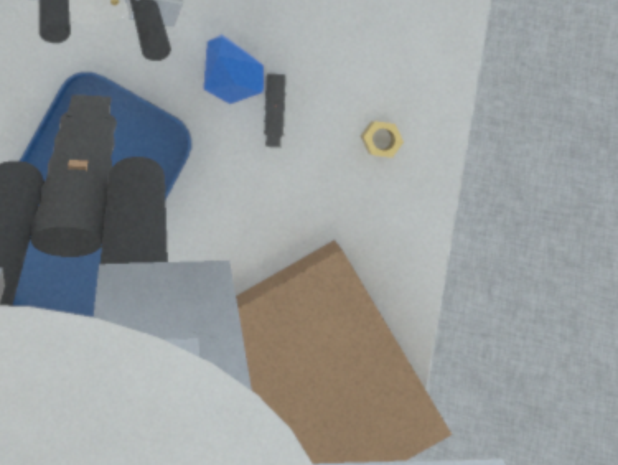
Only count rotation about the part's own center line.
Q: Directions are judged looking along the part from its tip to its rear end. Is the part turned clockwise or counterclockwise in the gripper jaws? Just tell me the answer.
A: counterclockwise

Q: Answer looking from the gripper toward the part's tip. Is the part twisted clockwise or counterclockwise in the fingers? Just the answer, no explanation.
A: clockwise

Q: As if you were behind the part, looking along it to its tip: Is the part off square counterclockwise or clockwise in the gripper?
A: clockwise

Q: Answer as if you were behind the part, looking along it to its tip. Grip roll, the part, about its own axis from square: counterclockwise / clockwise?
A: clockwise
